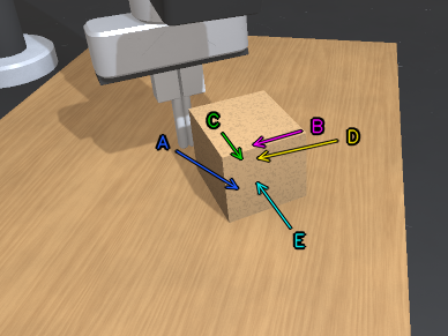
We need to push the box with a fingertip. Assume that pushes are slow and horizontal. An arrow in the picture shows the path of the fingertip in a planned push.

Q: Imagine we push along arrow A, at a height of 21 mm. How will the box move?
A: It slides, and turns counterclockwise by about 15° (seen from above).
